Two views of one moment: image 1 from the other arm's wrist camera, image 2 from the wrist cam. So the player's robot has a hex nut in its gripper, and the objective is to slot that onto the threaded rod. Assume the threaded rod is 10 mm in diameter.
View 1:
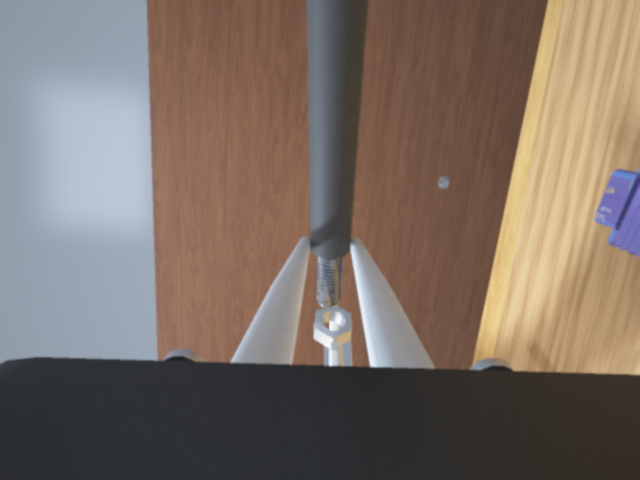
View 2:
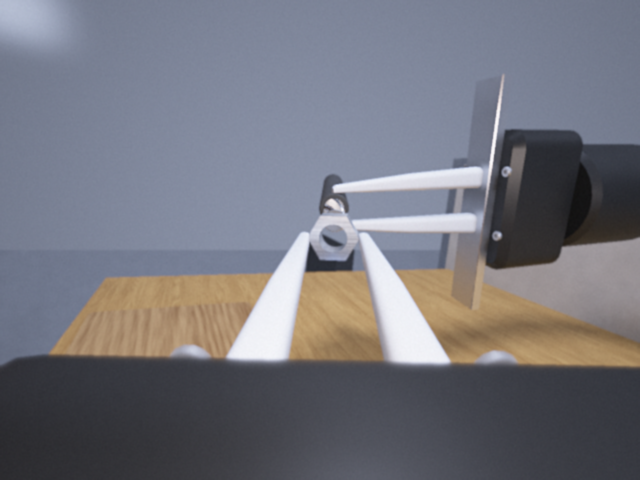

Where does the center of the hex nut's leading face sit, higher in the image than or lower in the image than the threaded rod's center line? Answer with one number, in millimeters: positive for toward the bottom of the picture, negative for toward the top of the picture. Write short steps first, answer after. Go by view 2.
Leading end at (335, 234), threaded rod at (334, 220)
Gap along the axis ≈ 12.7 mm
Pushed straight on, it lands at (334, 226)
Its miss has a component of 5.4 px toward the bottom of the picture
Scale that way ≈ 2.33 px/mm
Offset = 5.4 / 2.33 = 2.3 mm
Final answer: 2.3
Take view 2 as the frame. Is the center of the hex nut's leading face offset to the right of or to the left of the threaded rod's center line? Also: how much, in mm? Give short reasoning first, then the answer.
Leading end at (335, 234), threaded rod at (334, 220)
Gap along the axis ≈ 12.7 mm
Pushed straight on, it lands at (334, 226)
Its miss has a component of 0.4 px to the right
Scale that way ≈ 2.39 px/mm
Offset = 0.4 / 2.39 = 0.2 mm
Final answer: 0.2 mm right
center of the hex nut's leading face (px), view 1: (333, 320)
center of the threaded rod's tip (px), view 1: (328, 299)
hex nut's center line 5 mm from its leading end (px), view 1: (332, 326)
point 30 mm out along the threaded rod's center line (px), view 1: (327, 344)
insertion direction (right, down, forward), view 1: [0.01, -0.81, -0.59]
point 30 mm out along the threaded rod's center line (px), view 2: (335, 240)
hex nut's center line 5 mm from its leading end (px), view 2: (334, 236)
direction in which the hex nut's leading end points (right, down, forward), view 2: [0.14, -0.21, 0.97]
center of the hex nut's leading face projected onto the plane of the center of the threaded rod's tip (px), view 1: (334, 300)
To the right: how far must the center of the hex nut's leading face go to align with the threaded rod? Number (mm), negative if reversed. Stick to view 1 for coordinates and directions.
-2.3
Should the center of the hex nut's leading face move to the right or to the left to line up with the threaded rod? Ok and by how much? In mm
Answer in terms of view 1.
2.3 mm left
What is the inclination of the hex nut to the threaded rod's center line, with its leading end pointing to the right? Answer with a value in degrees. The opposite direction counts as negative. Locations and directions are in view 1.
4
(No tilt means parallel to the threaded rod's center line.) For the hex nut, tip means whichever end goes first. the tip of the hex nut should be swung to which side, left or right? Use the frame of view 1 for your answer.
left
